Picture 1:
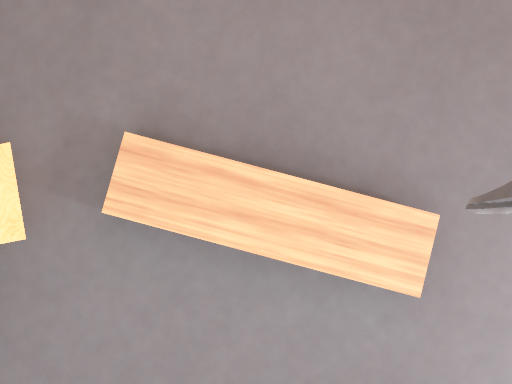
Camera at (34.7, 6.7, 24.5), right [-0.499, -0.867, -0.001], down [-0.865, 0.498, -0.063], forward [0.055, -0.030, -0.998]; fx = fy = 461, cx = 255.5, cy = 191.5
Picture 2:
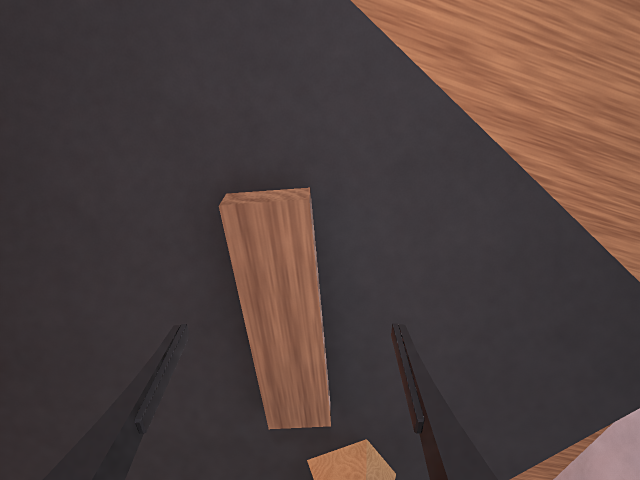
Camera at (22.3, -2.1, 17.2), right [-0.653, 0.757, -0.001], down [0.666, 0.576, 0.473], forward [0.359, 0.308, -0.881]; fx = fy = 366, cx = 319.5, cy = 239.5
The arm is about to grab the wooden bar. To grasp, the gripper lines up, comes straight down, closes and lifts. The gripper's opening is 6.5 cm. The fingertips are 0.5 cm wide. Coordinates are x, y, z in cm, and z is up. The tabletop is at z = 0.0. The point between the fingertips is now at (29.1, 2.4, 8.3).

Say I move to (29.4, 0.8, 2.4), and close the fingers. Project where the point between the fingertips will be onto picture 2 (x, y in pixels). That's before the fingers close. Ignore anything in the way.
(267, 226)

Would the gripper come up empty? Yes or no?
Yes

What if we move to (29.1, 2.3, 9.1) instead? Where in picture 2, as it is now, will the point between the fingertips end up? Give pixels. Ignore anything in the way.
(284, 347)

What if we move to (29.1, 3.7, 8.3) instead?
(320, 348)
